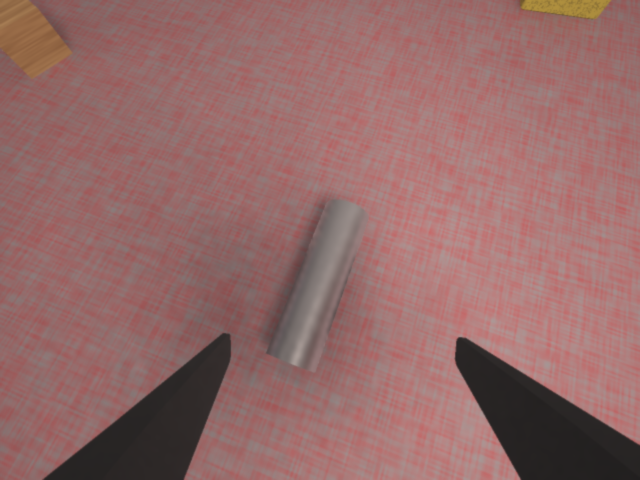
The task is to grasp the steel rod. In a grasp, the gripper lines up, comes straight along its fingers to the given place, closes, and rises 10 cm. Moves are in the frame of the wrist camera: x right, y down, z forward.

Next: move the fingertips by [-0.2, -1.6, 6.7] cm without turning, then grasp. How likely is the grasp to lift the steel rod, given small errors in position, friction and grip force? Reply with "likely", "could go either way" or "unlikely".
could go either way

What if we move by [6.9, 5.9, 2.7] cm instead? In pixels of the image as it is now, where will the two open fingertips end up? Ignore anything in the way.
[392, 452] and [579, 455]

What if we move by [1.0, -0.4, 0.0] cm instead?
[256, 334] and [481, 337]
